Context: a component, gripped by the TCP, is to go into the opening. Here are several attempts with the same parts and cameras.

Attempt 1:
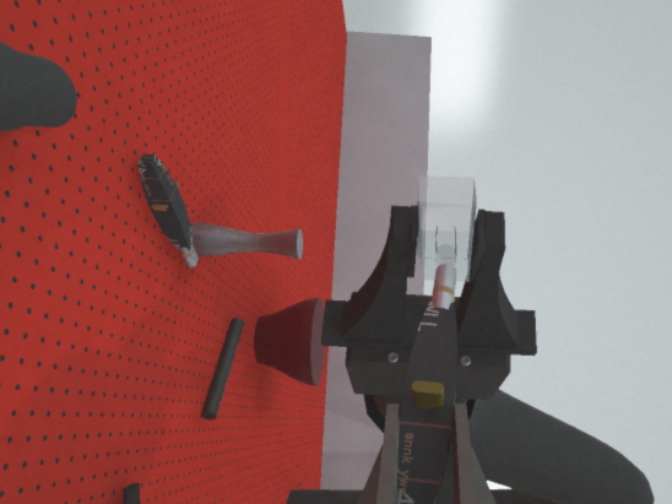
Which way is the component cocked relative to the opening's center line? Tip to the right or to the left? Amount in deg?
Right, 6°
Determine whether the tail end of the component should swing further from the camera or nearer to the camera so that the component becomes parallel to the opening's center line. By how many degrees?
Nearer, 11°
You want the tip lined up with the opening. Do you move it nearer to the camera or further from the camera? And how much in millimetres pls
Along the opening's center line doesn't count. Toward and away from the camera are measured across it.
Further, 2 mm
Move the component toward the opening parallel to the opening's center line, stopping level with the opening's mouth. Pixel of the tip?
x=446, y=252

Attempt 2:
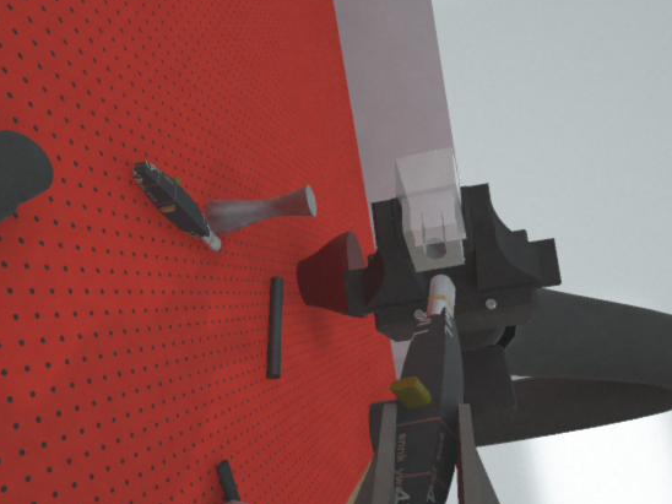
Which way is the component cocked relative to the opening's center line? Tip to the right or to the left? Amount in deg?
Right, 8°
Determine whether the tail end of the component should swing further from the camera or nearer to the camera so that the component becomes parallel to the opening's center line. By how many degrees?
Further, 9°
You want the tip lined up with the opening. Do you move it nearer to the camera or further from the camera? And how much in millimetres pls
Nearer, 4 mm
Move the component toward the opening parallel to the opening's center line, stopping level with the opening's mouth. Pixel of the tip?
x=441, y=257

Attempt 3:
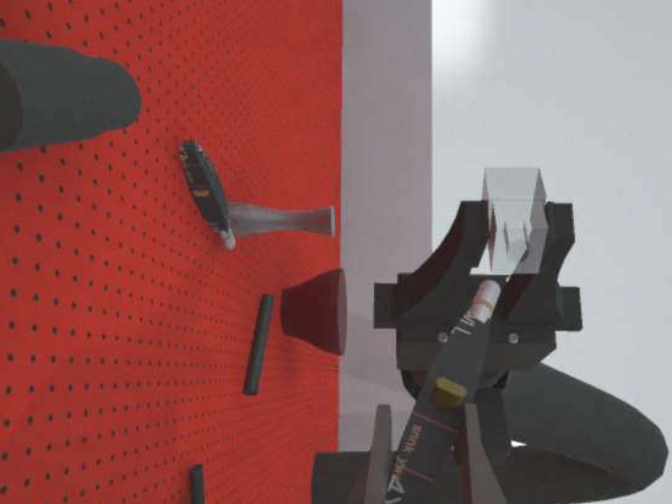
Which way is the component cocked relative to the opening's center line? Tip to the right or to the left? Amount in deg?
Right, 20°
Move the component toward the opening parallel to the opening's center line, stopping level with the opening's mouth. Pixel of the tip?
x=484, y=252

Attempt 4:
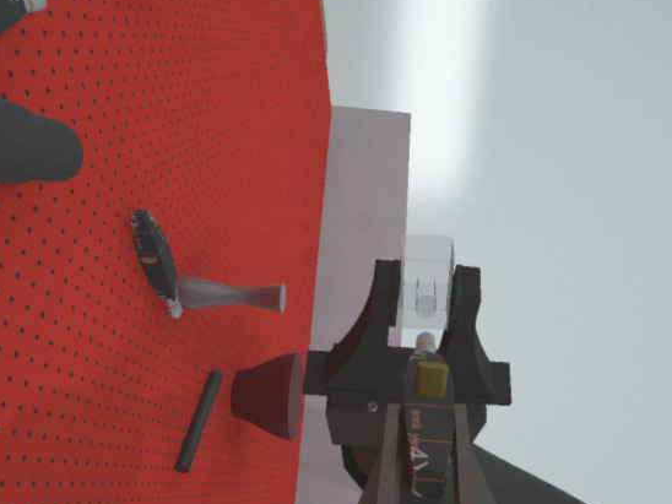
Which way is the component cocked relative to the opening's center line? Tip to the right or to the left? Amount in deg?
0°
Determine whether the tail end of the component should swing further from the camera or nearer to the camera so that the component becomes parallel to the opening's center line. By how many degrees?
Further, 15°
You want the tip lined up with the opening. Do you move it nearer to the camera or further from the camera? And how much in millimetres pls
Nearer, 7 mm
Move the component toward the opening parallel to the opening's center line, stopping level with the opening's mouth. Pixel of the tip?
x=425, y=324

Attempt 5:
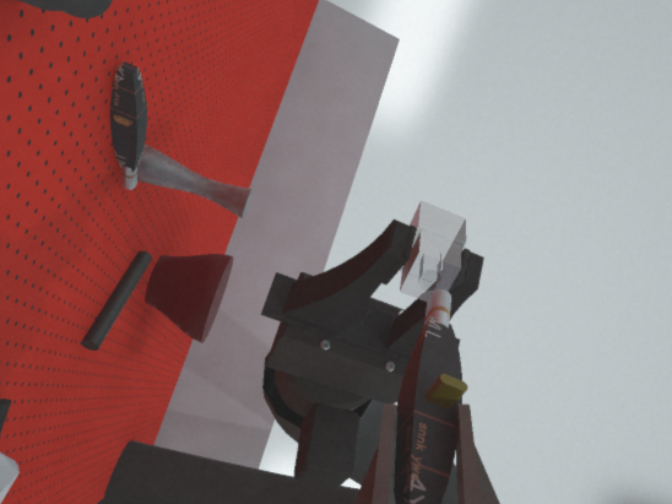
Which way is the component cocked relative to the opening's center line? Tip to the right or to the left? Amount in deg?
Right, 3°
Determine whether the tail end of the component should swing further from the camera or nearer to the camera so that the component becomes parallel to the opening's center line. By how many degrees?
Further, 1°
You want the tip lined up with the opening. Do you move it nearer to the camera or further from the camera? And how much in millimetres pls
Further, 8 mm
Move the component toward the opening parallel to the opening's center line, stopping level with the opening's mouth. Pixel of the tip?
x=440, y=260

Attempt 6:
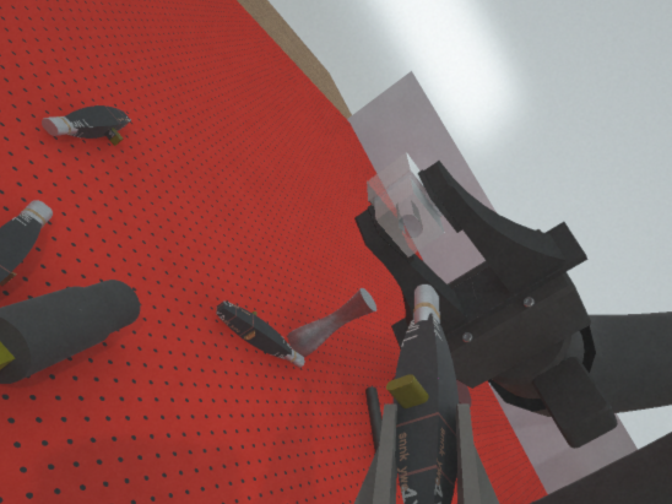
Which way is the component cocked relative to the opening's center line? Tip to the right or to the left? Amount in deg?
Right, 7°
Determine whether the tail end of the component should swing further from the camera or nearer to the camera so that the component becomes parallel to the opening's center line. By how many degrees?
Nearer, 4°
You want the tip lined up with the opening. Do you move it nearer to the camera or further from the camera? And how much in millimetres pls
Nearer, 8 mm
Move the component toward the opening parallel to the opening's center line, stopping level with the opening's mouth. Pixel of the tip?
x=416, y=246

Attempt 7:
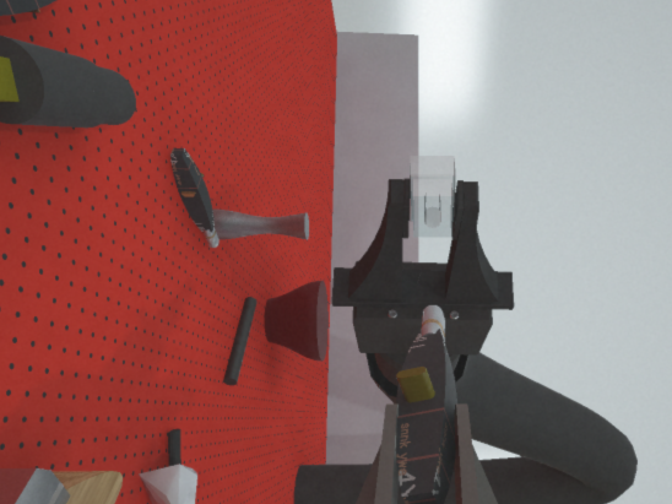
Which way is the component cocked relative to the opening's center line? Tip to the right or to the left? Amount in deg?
Right, 2°
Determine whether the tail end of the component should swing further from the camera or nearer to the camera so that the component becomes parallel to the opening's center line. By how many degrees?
Further, 10°
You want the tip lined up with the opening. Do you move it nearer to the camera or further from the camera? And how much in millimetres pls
0 mm
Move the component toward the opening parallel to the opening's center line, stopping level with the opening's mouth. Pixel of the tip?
x=432, y=218

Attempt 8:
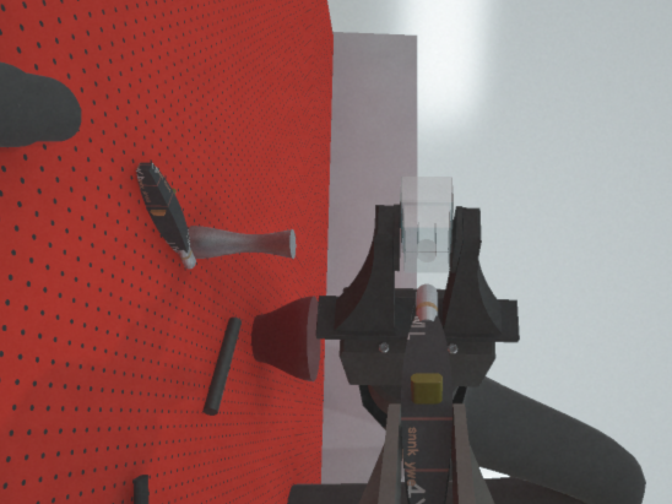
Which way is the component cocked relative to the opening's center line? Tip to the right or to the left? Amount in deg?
0°
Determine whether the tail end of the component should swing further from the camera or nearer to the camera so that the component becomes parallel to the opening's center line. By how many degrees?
0°
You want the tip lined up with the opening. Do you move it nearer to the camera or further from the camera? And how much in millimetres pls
0 mm
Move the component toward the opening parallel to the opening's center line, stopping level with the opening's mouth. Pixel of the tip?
x=426, y=250
